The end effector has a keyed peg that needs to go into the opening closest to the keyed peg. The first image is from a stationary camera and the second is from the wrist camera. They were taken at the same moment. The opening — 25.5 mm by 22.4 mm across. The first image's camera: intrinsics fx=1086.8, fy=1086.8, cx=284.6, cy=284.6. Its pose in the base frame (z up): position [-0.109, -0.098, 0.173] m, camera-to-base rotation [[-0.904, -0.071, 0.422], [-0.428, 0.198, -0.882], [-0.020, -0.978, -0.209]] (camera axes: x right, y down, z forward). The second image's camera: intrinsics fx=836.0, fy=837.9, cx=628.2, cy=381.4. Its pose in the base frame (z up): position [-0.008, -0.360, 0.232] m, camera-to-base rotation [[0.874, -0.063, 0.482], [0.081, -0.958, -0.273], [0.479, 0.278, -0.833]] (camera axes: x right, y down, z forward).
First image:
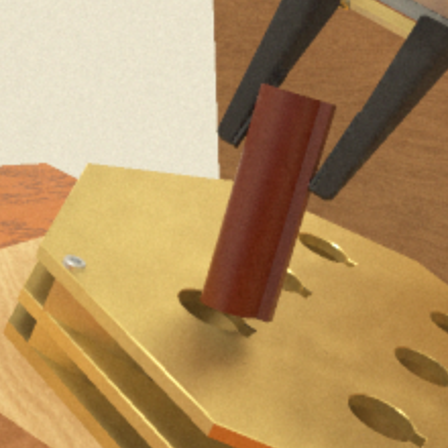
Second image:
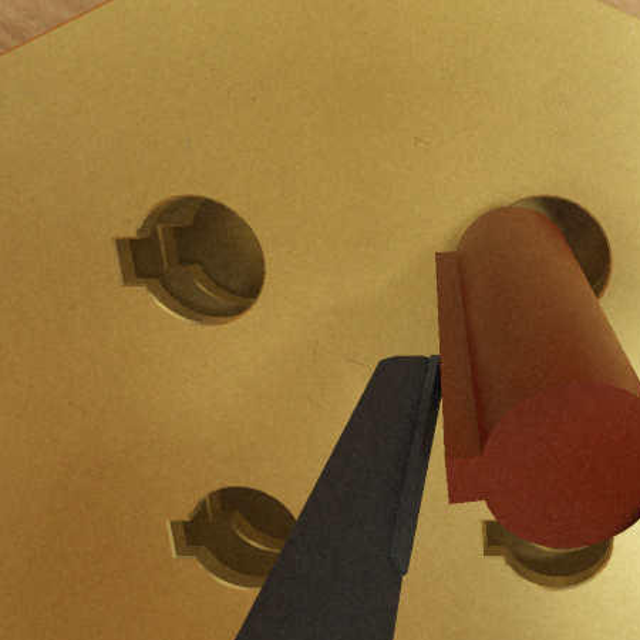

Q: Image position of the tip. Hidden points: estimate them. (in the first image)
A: (231,307)

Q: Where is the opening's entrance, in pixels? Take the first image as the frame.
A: (212,309)

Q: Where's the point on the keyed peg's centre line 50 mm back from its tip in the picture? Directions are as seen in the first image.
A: (277,149)

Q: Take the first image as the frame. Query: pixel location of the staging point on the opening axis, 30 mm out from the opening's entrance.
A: (253,225)

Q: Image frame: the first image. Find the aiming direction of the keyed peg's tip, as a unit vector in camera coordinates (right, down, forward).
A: [-0.28, 0.94, 0.17]

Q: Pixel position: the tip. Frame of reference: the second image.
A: (513,262)

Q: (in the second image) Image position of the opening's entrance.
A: (546,261)

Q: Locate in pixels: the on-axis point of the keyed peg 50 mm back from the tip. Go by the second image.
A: (553,393)

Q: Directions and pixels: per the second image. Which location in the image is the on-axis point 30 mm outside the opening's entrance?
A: (526,300)

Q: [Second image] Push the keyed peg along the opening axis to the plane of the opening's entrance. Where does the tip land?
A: (516,258)

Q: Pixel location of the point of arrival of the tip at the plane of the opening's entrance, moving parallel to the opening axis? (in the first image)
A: (225,318)

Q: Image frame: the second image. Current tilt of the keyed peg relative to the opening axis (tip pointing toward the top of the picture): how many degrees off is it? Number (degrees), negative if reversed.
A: +7.8

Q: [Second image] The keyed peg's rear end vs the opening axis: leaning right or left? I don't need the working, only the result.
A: right

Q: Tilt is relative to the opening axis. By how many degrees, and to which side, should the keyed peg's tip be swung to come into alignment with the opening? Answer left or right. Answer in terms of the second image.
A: 12.5 degrees, right

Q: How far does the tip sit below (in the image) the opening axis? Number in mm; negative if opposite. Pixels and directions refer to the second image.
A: -0.5

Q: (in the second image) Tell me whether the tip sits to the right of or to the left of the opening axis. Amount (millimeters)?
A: left, 5.3 mm

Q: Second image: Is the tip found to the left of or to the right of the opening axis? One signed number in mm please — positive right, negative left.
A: -5.3

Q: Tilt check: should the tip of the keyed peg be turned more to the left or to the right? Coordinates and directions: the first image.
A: left
